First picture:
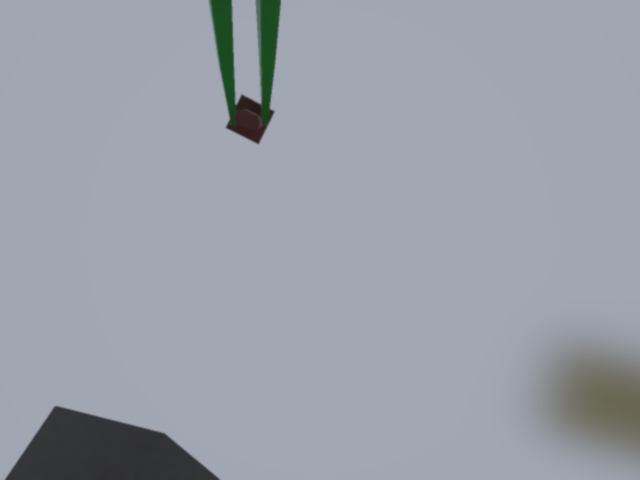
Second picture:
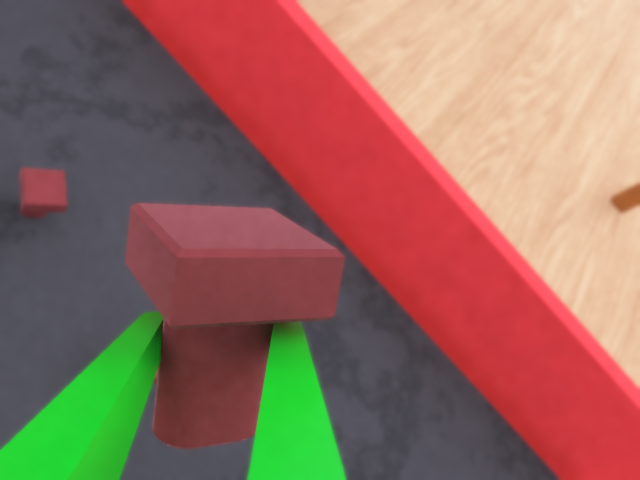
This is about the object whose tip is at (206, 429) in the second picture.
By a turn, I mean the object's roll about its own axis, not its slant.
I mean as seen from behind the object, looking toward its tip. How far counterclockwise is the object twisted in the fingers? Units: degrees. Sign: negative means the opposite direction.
29
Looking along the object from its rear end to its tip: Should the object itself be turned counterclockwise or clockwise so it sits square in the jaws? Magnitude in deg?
Clockwise, 29°
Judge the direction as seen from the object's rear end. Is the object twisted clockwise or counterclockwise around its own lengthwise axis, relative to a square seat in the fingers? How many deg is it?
Counterclockwise, 29°
